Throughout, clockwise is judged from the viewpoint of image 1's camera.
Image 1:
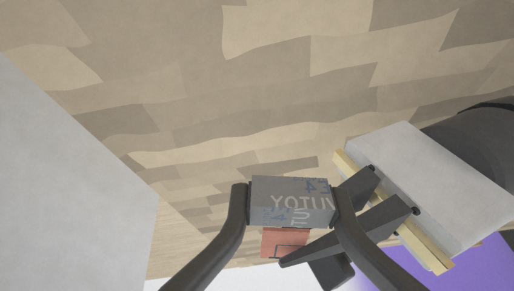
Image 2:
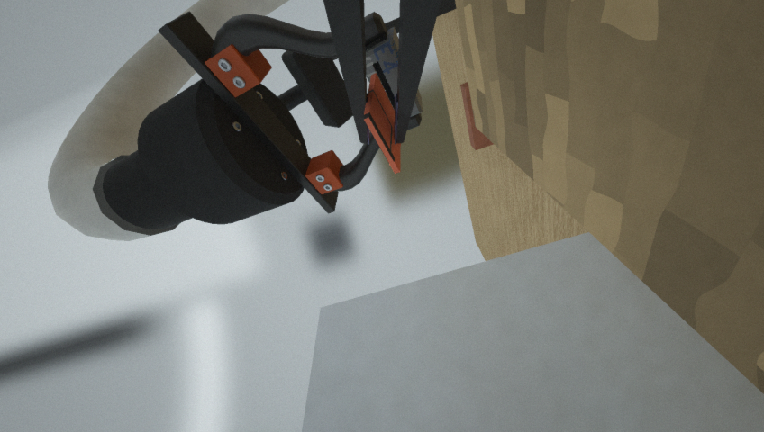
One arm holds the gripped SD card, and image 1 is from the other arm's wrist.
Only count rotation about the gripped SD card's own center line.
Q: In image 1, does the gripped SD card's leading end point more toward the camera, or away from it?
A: toward

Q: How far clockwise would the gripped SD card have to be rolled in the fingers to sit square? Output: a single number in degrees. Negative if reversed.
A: -26
